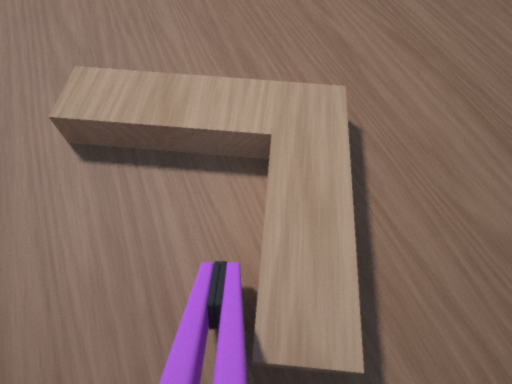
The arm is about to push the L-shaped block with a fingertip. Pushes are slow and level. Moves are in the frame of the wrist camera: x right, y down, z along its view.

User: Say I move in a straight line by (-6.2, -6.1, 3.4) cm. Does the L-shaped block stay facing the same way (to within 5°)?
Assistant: No
